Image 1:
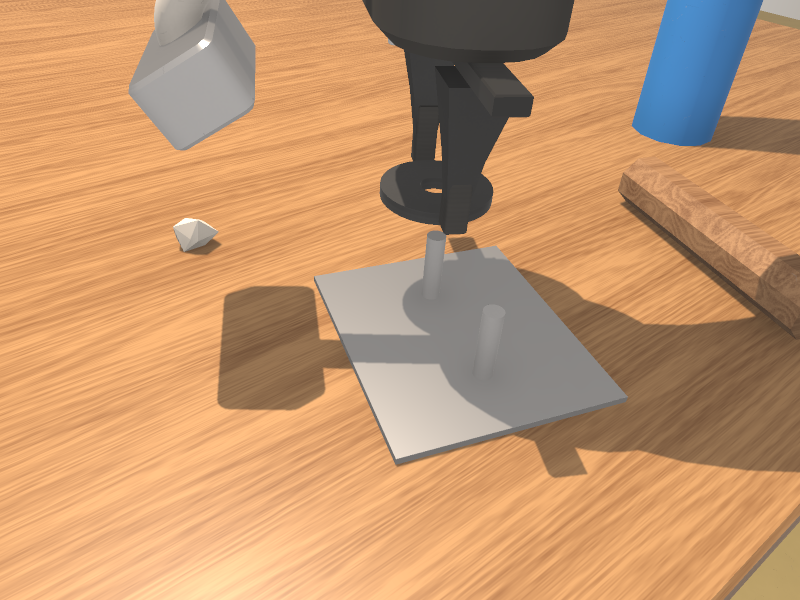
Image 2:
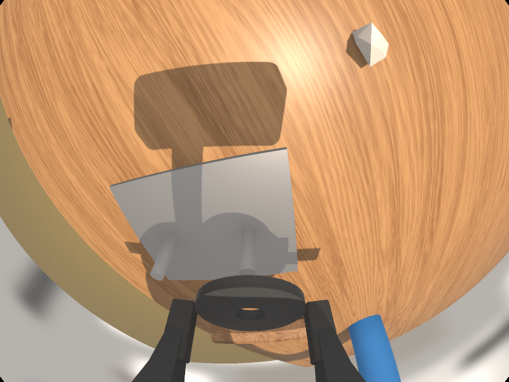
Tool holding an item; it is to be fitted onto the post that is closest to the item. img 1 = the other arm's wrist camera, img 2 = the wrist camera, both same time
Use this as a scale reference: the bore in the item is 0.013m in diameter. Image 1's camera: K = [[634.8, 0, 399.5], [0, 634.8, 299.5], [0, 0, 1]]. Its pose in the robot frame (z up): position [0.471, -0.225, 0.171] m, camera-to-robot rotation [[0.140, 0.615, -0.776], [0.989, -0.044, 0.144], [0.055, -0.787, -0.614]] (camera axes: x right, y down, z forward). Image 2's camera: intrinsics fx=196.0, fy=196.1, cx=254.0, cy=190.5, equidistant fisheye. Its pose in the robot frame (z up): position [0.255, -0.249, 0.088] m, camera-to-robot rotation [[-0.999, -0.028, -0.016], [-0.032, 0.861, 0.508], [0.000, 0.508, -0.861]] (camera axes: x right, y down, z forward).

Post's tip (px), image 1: (436, 235)
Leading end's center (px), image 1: (435, 196)
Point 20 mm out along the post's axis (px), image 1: (441, 191)
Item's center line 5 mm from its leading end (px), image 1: (436, 185)
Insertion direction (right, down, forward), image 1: [-0.05, 0.79, 0.61]
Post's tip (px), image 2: (247, 273)
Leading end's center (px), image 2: (250, 303)
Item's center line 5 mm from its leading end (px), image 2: (250, 314)
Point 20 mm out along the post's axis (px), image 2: (246, 311)
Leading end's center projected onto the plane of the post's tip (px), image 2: (250, 271)
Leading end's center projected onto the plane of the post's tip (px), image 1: (431, 233)

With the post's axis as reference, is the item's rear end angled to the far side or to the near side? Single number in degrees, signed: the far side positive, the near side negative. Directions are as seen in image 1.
0

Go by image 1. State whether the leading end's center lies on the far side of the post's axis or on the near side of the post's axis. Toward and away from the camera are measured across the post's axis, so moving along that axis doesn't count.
Far side

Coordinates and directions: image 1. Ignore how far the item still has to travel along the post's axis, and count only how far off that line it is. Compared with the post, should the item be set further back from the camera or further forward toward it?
Further forward

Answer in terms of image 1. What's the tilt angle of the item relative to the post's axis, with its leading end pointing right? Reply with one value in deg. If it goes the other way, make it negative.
0

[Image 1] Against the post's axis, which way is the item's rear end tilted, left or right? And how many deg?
0 degrees
